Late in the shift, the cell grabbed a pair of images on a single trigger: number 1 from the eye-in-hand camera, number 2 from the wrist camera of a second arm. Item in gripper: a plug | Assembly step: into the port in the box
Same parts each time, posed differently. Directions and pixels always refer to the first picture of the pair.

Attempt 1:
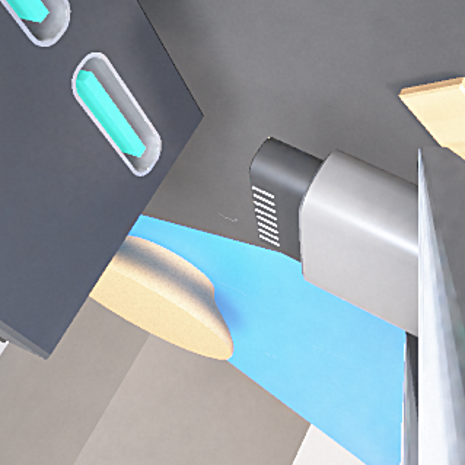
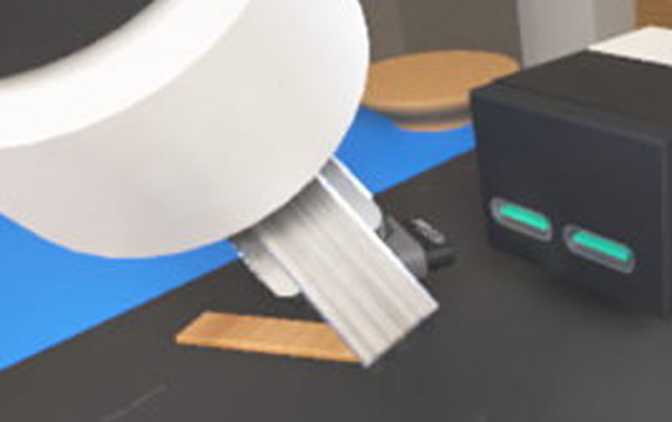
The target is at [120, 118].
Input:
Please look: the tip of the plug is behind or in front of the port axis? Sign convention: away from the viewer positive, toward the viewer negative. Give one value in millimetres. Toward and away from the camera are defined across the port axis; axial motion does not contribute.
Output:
-1.1

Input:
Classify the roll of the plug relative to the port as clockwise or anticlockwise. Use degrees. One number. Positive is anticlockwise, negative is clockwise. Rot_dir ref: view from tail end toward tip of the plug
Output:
-2

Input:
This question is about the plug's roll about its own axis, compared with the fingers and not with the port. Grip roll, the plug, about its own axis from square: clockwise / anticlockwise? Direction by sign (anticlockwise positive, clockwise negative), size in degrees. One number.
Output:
26

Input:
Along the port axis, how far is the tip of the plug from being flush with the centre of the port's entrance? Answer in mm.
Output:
32.5 mm

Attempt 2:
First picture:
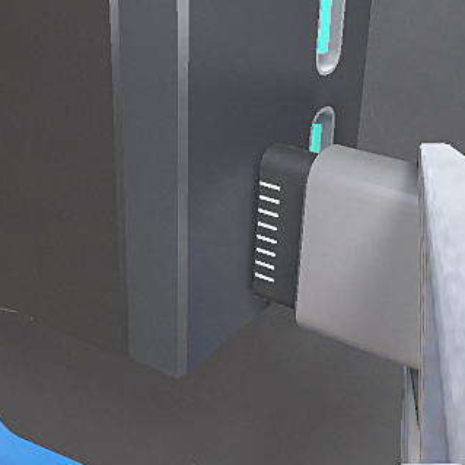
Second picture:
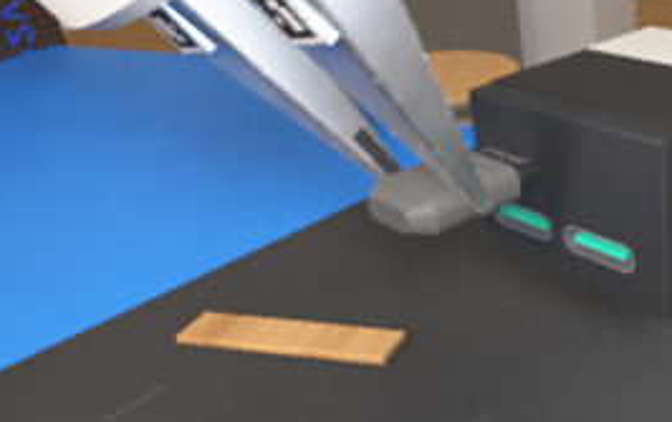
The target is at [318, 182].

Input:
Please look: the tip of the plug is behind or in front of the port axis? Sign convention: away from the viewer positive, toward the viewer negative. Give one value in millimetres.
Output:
-17.7

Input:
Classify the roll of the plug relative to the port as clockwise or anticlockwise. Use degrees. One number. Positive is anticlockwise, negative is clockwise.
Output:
-1

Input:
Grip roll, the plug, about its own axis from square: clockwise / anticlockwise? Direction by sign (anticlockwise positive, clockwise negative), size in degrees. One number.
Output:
-11

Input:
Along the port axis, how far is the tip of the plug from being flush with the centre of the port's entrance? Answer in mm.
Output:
1.4 mm

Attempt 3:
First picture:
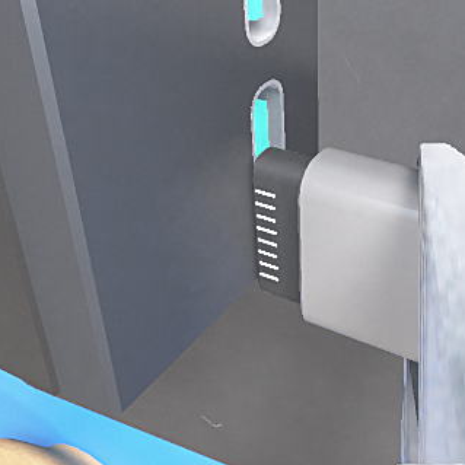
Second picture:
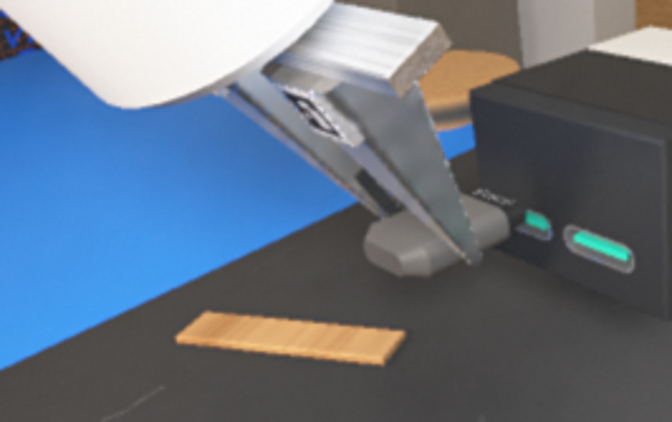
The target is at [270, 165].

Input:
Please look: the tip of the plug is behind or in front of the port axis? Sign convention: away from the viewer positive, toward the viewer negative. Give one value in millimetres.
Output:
2.5

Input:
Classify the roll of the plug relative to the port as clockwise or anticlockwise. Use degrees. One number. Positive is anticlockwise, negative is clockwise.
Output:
0

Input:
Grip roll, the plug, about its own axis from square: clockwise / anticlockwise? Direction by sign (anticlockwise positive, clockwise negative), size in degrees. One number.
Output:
0

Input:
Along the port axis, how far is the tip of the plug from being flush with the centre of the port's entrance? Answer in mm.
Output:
0.9 mm

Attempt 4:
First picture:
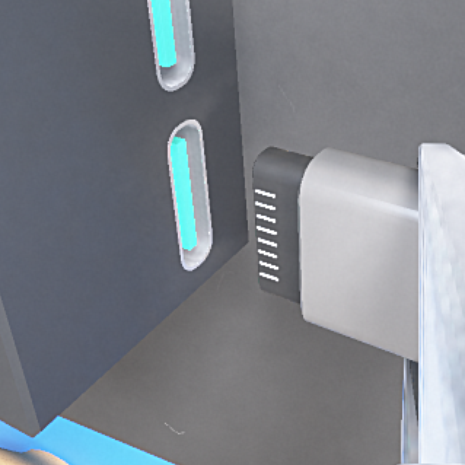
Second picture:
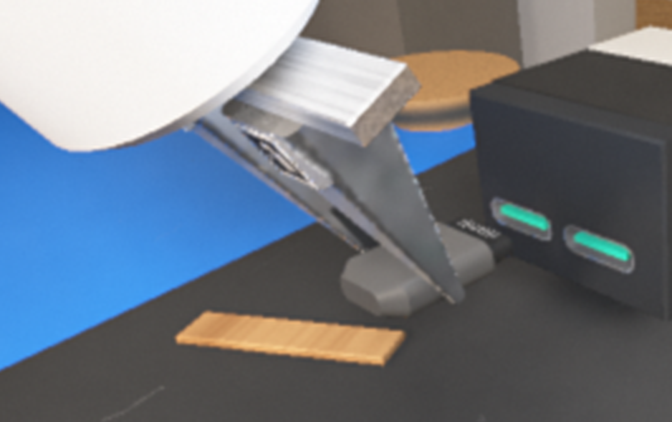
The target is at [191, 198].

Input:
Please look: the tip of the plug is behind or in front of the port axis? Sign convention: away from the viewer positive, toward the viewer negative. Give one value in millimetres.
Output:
0.0

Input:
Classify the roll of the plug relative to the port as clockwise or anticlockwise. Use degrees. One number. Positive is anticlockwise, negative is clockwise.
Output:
0

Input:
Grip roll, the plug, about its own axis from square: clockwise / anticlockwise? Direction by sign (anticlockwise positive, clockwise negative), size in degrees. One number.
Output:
0

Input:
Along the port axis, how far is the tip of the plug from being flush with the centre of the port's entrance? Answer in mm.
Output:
15.3 mm

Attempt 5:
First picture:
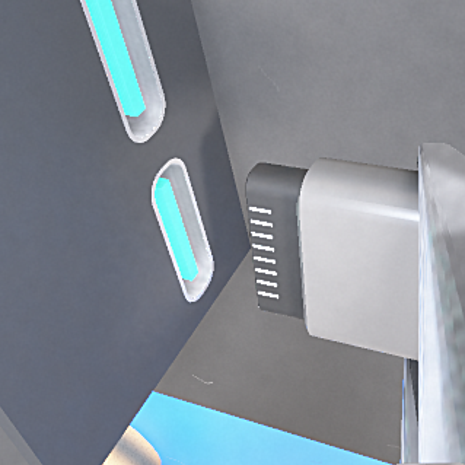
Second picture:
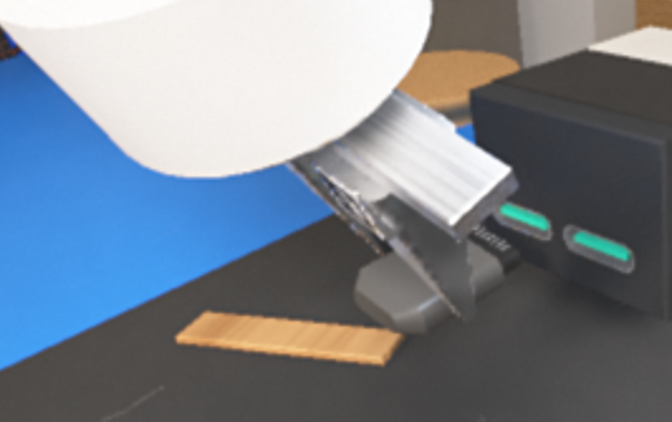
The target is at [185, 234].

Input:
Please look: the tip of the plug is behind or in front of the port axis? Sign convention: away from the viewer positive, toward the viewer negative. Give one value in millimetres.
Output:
3.2

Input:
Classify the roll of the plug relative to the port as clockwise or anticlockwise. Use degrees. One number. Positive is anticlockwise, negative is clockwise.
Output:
-12

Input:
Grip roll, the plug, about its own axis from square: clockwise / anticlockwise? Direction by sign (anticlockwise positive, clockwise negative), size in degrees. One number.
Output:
0

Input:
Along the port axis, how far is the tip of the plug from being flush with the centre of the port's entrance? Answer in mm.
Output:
11.7 mm
